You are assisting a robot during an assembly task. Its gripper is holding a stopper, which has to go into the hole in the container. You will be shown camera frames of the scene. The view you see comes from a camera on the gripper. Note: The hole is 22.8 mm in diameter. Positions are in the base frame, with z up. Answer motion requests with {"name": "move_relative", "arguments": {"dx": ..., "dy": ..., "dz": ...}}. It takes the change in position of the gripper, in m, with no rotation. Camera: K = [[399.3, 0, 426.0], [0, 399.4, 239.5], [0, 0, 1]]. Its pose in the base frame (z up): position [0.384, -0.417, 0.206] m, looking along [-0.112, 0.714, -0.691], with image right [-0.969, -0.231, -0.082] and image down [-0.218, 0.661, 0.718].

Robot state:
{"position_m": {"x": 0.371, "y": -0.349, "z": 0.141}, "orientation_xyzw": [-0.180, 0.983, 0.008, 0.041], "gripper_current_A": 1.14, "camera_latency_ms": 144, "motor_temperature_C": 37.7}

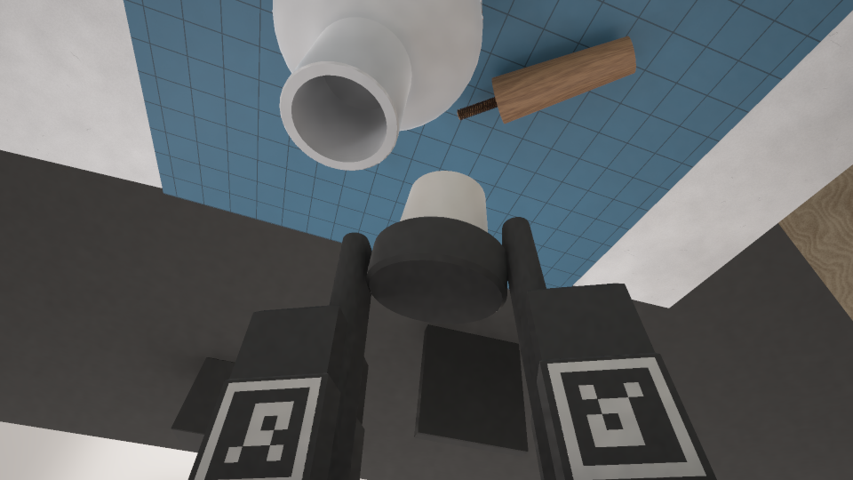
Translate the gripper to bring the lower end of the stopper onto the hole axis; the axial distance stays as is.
{"name": "move_relative", "arguments": {"dx": 0.030, "dy": -0.011, "dz": 0.000}}
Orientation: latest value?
[-0.180, 0.983, 0.008, 0.041]
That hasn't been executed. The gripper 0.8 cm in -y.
{"name": "move_relative", "arguments": {"dx": 0.000, "dy": -0.008, "dz": 0.000}}
